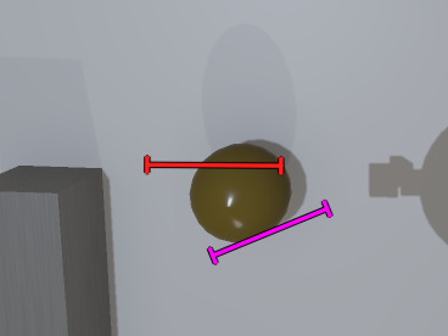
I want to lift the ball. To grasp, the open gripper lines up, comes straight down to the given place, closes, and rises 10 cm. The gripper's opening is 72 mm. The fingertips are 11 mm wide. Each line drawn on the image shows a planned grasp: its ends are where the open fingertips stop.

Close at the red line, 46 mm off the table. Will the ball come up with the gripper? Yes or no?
No
